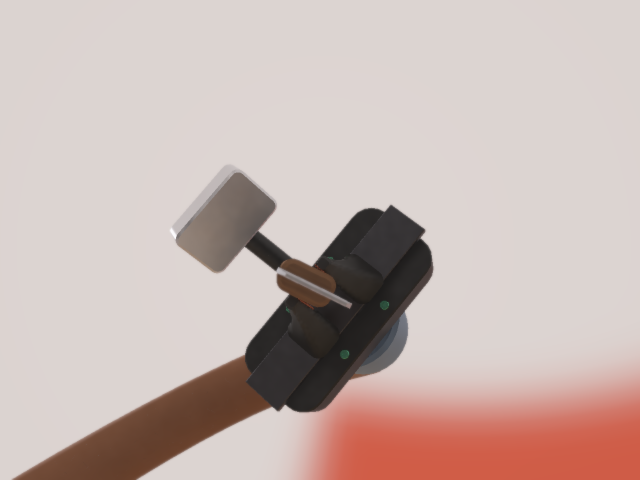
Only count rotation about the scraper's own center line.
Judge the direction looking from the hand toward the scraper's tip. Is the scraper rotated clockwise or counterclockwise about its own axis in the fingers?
clockwise
